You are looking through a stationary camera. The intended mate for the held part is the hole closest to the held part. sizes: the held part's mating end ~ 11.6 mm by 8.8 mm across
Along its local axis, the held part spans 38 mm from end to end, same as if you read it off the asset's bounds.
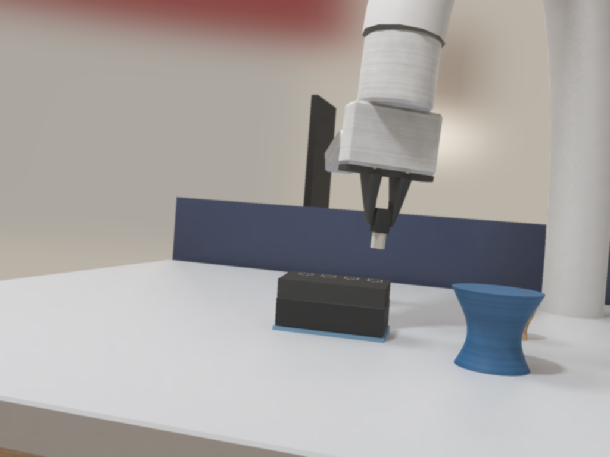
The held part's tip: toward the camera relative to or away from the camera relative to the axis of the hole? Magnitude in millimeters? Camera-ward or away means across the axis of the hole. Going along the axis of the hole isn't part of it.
Can't tell exactly from this view: probably between 19 mm toward and 3 mm away. A closer look or another angle would help.
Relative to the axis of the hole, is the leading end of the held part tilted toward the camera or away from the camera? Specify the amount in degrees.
toward, 4 deg
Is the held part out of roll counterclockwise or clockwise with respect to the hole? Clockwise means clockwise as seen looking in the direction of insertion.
counterclockwise
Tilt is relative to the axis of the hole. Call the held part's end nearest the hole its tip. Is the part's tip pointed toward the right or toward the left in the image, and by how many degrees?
Toward the left, 3°
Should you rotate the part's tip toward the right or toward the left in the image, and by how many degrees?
Toward the right, 3°
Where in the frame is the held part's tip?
(377, 248)
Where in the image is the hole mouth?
(374, 280)
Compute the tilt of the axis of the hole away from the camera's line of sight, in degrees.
80 deg
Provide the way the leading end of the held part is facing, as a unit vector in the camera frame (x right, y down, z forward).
[-0.12, 0.99, 0.04]
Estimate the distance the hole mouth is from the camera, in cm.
63.2 cm
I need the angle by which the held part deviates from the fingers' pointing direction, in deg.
0 deg
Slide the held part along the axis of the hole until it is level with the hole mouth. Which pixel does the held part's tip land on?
(375, 280)
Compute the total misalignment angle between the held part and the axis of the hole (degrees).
5 deg
